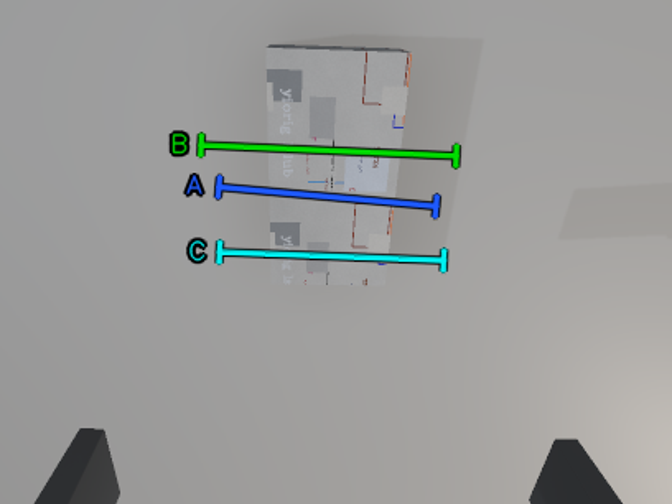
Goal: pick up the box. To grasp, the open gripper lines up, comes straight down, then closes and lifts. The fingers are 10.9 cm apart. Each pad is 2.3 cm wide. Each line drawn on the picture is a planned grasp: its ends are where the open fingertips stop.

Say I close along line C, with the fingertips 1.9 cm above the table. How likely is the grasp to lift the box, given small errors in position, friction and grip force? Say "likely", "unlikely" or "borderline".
likely
